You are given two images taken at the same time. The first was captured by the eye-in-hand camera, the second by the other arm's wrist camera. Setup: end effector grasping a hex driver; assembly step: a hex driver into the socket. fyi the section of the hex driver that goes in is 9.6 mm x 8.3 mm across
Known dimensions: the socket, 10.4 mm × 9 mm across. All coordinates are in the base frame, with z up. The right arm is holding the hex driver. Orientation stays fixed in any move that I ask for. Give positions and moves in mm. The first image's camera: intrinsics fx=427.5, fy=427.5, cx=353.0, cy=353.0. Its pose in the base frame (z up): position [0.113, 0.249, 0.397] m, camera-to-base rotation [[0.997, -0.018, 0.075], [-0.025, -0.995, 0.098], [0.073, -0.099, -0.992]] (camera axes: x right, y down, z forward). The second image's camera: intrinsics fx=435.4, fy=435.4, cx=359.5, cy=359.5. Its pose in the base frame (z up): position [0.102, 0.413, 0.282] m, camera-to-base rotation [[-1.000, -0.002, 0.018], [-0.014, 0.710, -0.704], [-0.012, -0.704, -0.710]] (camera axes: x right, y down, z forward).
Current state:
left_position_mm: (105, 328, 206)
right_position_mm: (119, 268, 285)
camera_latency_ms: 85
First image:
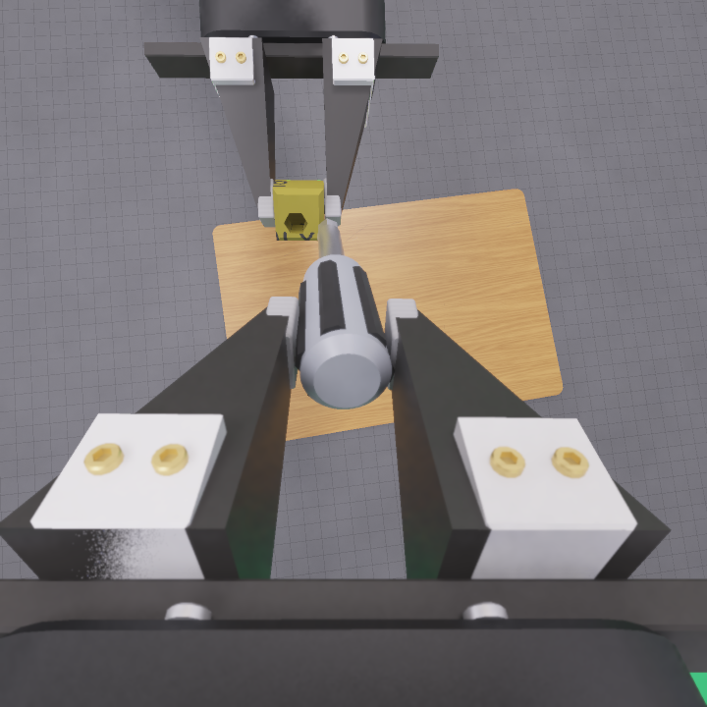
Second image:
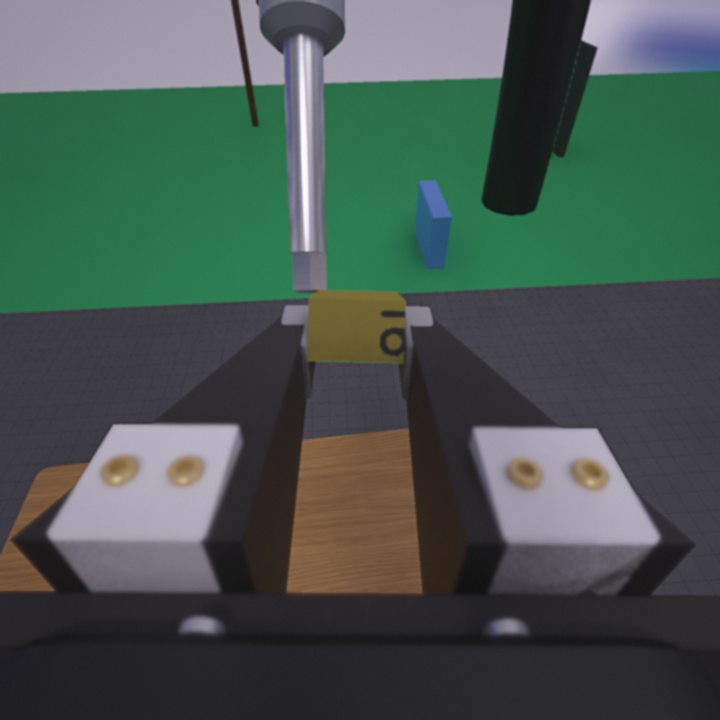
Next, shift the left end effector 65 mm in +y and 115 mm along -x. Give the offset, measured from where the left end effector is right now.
(-115, 65, 0)

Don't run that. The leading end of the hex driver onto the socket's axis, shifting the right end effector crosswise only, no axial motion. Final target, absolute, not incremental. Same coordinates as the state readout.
(105, 270, 286)
